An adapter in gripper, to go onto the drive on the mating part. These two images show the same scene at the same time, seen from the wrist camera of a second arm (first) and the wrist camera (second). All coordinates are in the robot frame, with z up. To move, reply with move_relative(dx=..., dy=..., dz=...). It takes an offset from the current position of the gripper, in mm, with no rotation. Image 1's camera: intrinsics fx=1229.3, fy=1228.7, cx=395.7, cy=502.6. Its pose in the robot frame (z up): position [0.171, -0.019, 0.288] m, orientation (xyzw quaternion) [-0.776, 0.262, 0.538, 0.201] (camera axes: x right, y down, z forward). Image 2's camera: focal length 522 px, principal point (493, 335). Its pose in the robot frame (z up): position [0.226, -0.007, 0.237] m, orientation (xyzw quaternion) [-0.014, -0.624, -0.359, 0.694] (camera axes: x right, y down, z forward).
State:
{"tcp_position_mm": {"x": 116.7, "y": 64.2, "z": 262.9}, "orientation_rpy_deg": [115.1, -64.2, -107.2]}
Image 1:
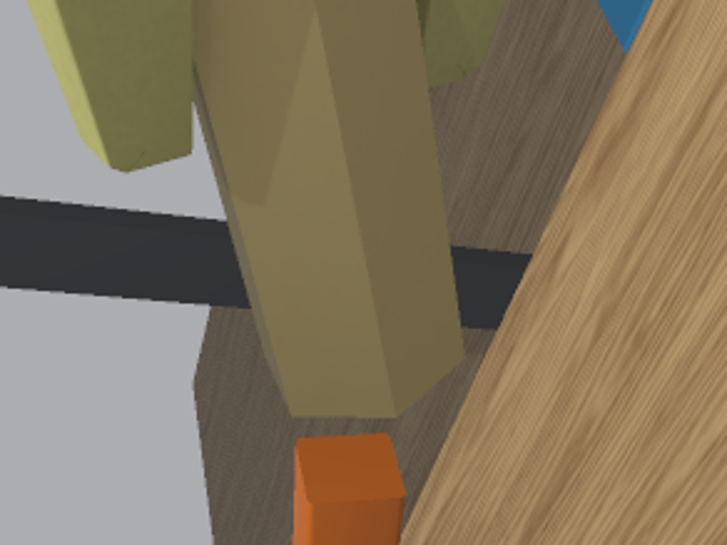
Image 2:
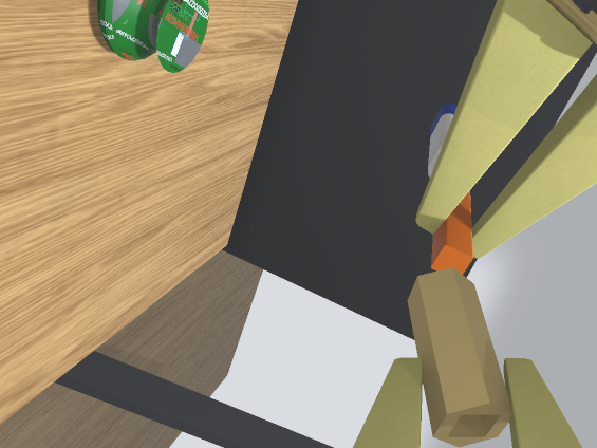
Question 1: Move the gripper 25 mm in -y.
move_relative(dx=0.0, dy=-25.0, dz=0.0)

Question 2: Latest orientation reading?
[115.1, -64.2, -107.2]

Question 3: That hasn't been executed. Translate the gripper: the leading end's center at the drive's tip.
move_relative(dx=-9.2, dy=-5.4, dz=-0.2)
